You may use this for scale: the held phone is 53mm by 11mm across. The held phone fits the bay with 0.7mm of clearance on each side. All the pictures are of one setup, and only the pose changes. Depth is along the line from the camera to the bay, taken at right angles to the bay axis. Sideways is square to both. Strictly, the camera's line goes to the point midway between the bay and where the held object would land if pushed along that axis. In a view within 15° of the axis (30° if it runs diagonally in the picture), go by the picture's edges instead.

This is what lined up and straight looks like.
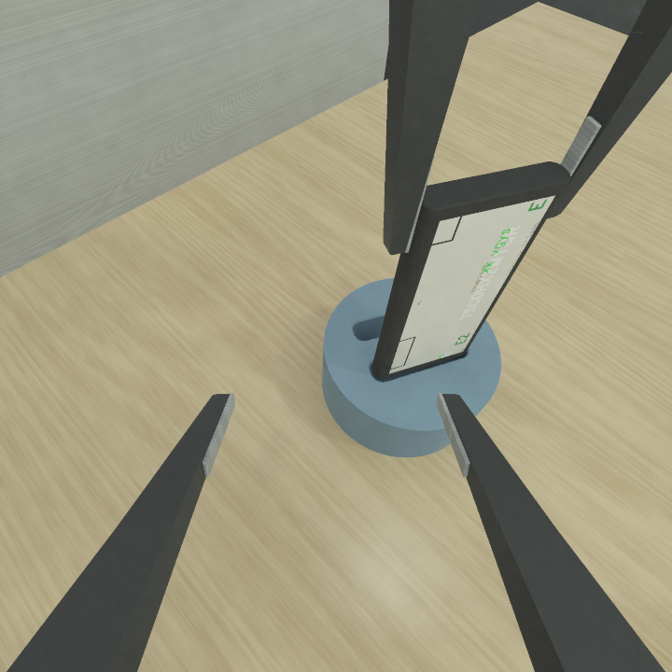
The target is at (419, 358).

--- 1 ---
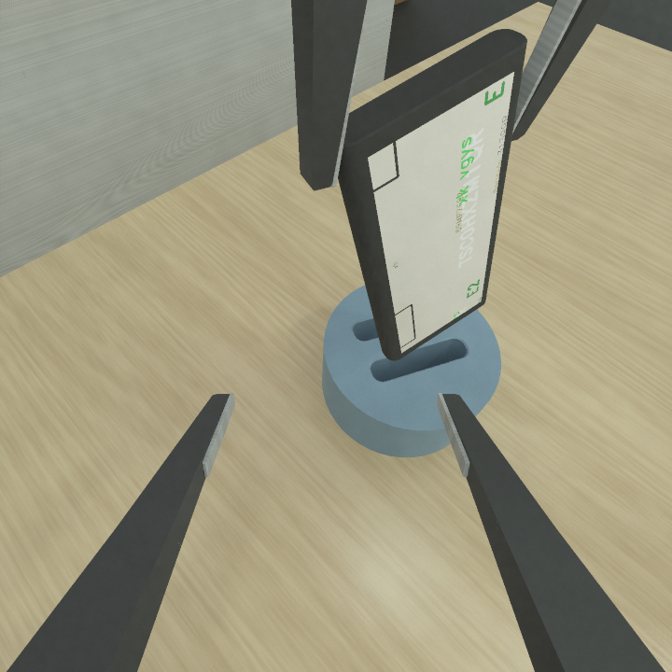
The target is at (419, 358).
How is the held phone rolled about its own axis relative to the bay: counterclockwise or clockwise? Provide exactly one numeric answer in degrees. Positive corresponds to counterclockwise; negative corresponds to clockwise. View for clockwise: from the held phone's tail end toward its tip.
10.8
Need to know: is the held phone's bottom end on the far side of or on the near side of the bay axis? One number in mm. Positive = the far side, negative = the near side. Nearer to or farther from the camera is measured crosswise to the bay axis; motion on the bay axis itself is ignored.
-3
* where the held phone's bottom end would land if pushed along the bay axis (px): (417, 363)
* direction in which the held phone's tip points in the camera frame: [0.21, 0.49, 0.85]

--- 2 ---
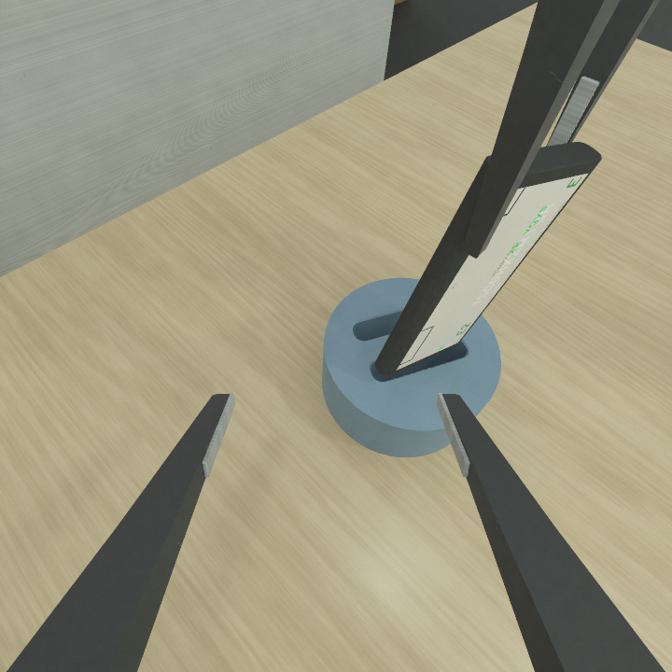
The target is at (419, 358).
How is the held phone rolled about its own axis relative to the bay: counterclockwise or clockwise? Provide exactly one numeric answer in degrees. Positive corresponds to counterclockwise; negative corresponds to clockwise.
11.6
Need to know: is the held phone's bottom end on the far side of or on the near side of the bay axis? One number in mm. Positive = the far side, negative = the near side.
-2
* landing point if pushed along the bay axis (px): (415, 359)
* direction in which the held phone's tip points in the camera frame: [-0.22, 0.59, 0.77]

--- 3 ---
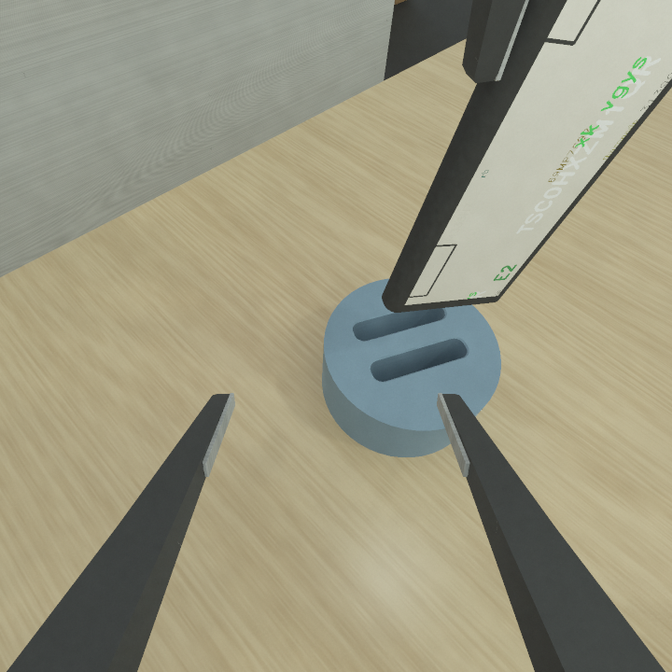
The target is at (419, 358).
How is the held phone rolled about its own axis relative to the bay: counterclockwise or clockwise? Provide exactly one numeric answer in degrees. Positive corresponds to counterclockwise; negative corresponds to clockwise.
-4.4
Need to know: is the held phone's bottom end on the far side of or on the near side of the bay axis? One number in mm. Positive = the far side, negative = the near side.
-5
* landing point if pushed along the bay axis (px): (413, 364)
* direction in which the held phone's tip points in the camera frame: [-0.20, 0.56, 0.81]

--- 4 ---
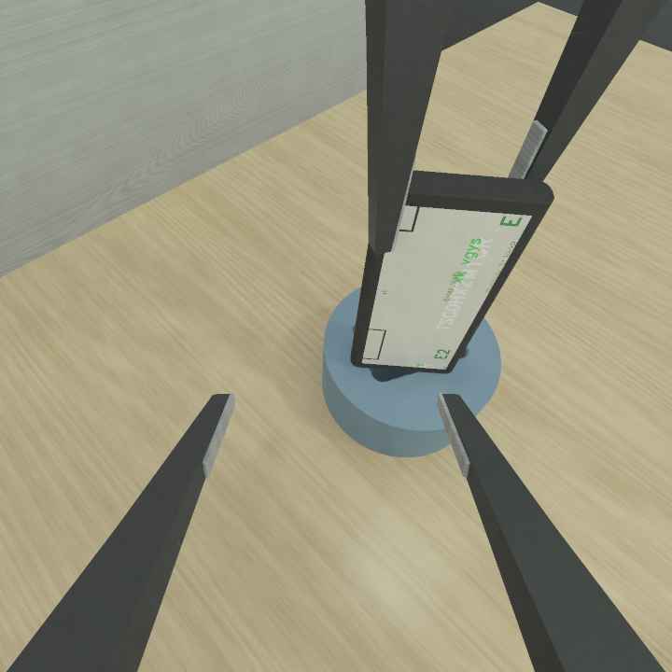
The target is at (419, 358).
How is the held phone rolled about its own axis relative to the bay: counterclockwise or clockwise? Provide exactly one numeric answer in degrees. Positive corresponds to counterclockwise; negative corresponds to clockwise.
-23.0
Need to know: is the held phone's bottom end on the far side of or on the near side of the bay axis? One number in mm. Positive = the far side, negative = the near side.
-7
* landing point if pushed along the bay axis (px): (401, 362)
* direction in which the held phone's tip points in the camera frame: [-0.05, 0.54, 0.84]
